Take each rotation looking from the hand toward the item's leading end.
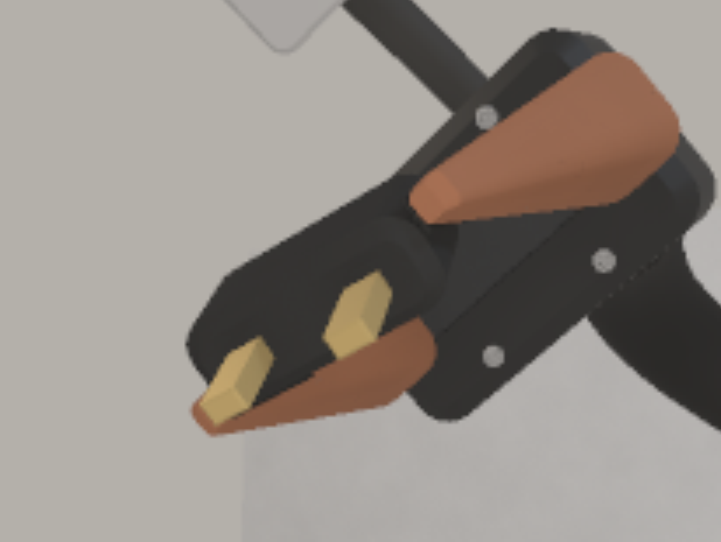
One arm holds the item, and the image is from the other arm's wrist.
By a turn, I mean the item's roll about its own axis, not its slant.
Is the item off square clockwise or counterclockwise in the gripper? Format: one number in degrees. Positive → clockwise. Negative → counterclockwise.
-14
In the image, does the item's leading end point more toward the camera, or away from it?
Toward
